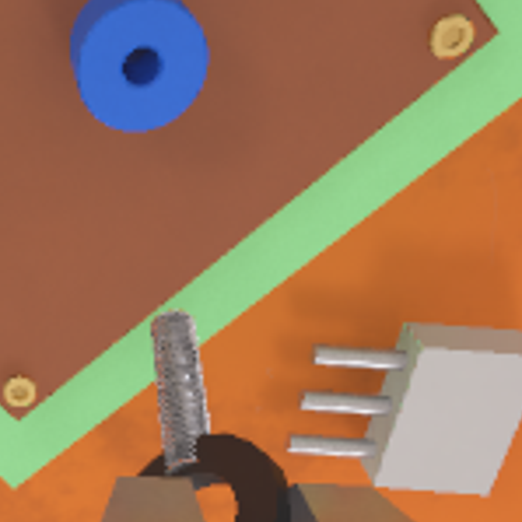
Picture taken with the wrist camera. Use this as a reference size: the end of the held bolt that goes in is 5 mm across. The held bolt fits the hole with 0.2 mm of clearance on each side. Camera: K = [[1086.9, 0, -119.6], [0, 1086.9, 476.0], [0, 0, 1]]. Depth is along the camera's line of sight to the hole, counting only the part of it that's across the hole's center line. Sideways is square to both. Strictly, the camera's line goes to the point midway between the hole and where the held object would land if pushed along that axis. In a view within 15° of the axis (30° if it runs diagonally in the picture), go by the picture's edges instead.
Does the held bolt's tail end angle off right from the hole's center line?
No

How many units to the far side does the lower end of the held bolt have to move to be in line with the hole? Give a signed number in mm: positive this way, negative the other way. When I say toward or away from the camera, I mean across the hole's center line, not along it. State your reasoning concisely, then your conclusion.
Leading end at (172, 323), hole at (141, 67)
Gap along the axis ≈ 51.7 mm
Pushed straight in, it lands at (123, 175)
Its miss has a component of 89.9 px to the far side
Scale that way ≈ 6.6 px/mm
Offset = 89.9 / 6.6 = 13.6 mm
=> -13.6

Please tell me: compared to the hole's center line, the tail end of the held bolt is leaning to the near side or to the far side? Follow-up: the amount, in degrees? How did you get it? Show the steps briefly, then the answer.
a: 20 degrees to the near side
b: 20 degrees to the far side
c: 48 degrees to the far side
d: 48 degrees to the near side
Leading end at (172, 323)
20 mm back along its center line: (190, 469)
If it were straight, that would be at (202, 413)
The difference has a component of 56.4 px to the far side
At about 8.47 px/mm, that's 56.4 / 8.47 = 6.7 mm
Its tail end leans asin(6.7 / 20) = 20° that way, so its leading end points to the near side
=> b

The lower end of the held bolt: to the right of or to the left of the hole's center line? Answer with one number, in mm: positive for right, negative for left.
-8.0

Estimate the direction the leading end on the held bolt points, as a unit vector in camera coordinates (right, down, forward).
[0.06, -0.82, 0.57]

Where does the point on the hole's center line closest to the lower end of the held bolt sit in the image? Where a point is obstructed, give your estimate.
(201, 186)
